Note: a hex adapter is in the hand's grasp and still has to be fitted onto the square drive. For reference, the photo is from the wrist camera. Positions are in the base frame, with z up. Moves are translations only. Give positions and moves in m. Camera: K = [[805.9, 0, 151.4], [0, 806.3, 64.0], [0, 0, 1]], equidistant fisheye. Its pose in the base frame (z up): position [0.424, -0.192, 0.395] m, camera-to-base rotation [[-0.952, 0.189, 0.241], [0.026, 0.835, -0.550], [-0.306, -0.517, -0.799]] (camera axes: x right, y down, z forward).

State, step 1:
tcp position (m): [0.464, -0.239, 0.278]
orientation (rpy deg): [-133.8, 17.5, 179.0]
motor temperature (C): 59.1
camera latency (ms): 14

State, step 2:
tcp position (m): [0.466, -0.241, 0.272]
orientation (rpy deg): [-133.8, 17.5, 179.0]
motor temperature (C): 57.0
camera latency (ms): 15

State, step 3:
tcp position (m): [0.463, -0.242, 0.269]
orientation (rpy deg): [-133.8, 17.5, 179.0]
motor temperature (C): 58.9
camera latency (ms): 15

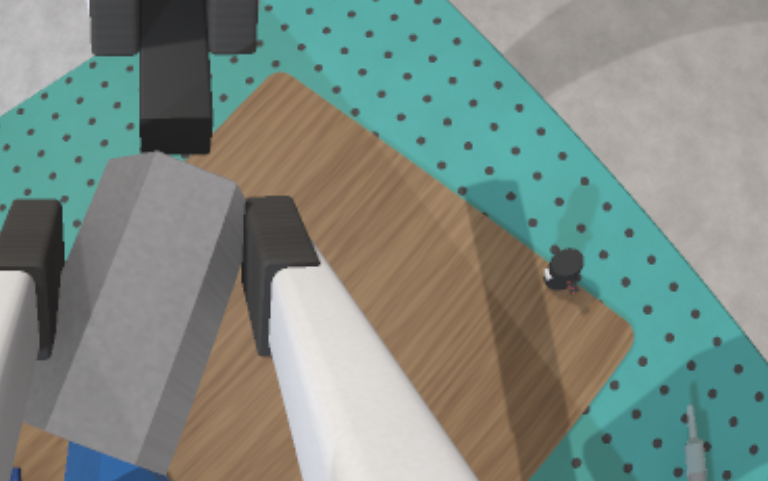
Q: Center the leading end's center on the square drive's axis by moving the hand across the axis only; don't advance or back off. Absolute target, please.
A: [0.463, -0.242, 0.274]
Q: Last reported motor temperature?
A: 58.9 C
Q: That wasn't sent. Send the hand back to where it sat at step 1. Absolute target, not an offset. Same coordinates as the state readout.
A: [0.464, -0.239, 0.278]
